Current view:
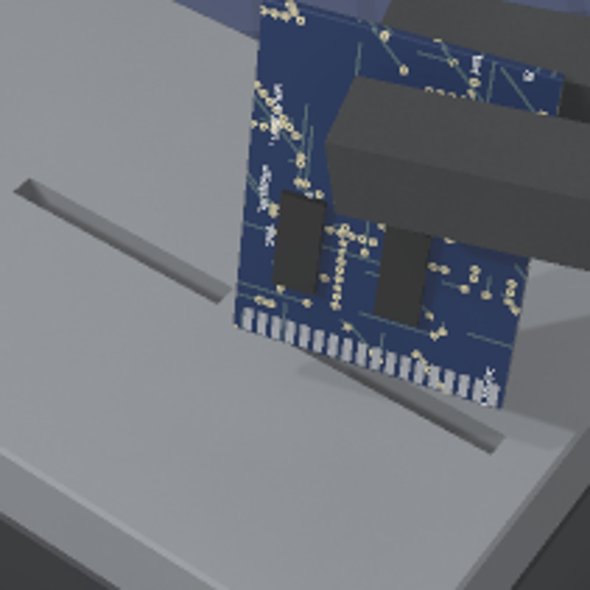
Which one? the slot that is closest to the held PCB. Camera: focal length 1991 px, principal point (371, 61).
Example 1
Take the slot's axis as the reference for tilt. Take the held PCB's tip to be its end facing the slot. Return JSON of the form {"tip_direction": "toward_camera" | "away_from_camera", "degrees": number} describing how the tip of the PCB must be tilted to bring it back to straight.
{"tip_direction": "away_from_camera", "degrees": 10}
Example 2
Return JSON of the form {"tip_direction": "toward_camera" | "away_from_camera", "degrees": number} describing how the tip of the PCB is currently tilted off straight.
{"tip_direction": "toward_camera", "degrees": 10}
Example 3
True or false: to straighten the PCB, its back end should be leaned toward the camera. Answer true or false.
true
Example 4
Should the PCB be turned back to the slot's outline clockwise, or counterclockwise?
clockwise
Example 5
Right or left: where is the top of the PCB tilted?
right
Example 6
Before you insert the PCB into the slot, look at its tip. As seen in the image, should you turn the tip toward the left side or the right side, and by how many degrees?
The right side, 7 degrees
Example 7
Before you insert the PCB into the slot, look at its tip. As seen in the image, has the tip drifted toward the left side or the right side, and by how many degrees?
The left side, 7 degrees
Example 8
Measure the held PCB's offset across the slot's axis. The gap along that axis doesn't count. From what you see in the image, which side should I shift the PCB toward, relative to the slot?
The right
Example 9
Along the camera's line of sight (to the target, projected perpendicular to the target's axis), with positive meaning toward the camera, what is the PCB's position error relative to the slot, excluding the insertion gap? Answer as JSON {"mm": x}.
{"mm": 7.1}
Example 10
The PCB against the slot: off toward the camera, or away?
toward the camera
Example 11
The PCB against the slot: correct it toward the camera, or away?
away
